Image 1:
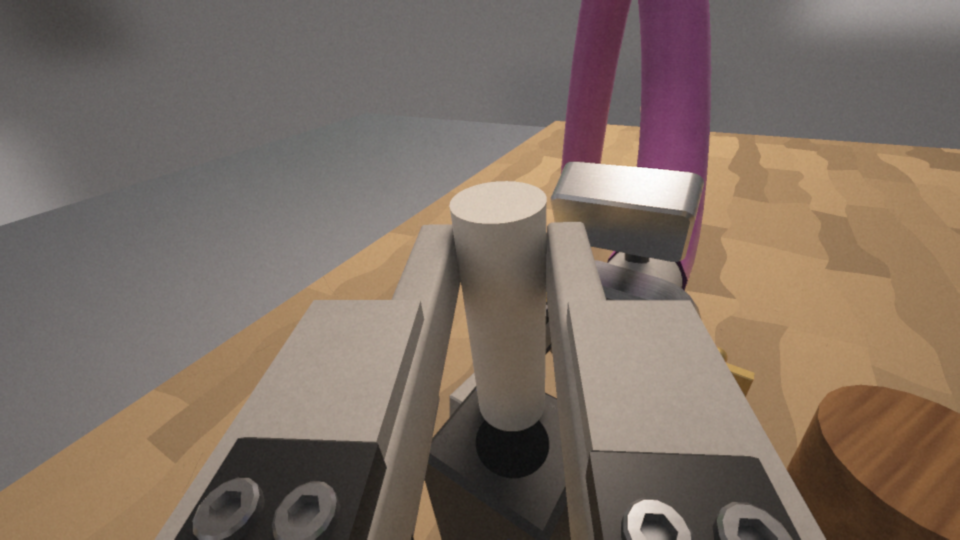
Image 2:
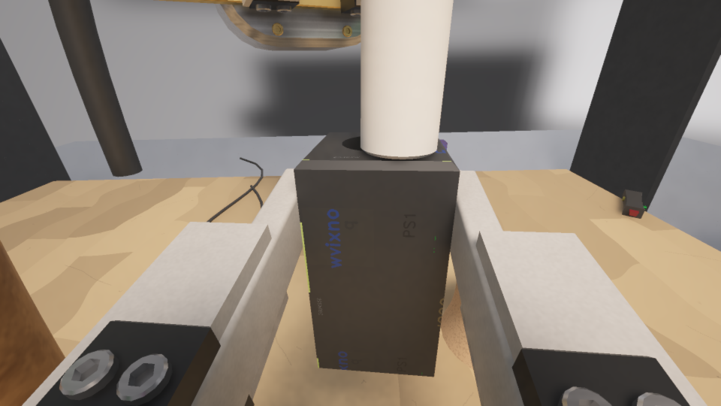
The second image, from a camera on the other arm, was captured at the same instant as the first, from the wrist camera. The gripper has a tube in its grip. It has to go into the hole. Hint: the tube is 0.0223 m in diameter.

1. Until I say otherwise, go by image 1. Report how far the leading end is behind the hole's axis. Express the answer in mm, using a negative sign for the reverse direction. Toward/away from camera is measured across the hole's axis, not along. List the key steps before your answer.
Image 1: leading end at (511, 402), hole at (512, 441)
Image 2: leading end at (397, 150), hole at (376, 142)
Let g be the gap along the axis, d the offset away from image 1's camera, and s the offset to the right in image 1
s ≈ 0.2 mm
In image 1 it looks 11.9 mm out along the axis: 0.52 g + 0.86 d = 11.9
In image 2 it looks -2.3 mm out along the axis: 0.97 g - 0.2 d - 0.11 s = -2.3
Solving: g = 0.4 mm, d = 13.6 mm
Answer: 13.6
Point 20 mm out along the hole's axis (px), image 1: (511, 401)
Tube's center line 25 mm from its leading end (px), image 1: (508, 352)
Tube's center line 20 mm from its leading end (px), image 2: (402, 76)
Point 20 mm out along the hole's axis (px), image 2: (376, 77)
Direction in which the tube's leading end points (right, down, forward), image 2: [0.00, 0.91, 0.41]
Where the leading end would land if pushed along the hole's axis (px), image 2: (397, 151)
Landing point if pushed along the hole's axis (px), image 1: (511, 403)
